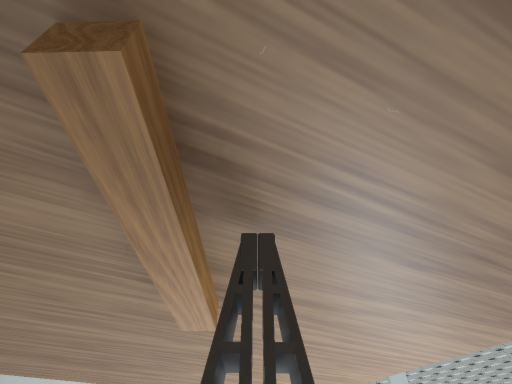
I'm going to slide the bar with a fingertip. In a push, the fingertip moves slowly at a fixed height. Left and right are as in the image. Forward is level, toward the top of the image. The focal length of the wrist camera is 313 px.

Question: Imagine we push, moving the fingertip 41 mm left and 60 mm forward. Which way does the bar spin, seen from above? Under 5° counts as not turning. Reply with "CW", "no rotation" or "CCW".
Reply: CCW
